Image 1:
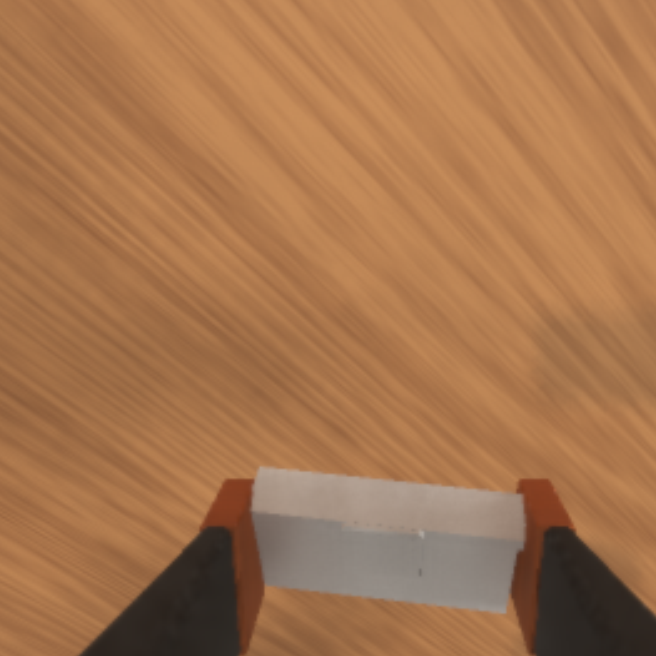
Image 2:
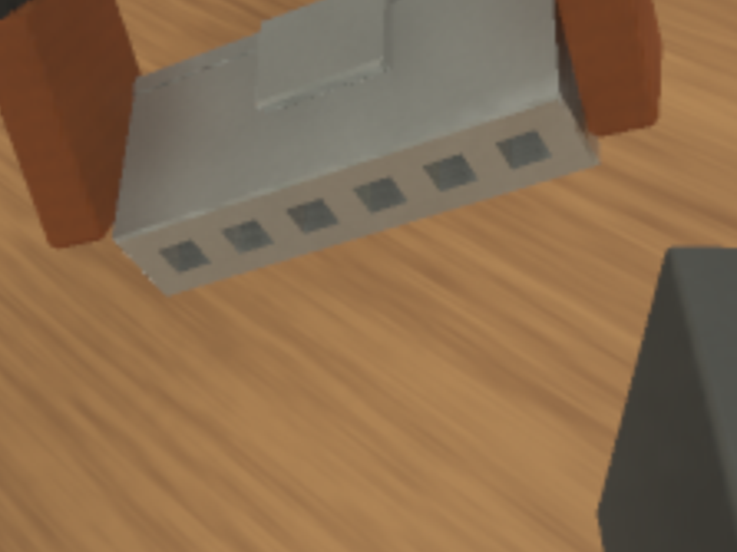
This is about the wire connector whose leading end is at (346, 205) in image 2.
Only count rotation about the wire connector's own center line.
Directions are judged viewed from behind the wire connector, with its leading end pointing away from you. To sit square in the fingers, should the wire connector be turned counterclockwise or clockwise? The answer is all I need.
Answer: counterclockwise
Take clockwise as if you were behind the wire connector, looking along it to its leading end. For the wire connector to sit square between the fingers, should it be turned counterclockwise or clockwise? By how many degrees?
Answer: counterclockwise, 8°
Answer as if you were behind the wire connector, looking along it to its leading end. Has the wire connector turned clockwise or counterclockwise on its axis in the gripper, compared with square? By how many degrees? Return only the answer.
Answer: clockwise, 8°
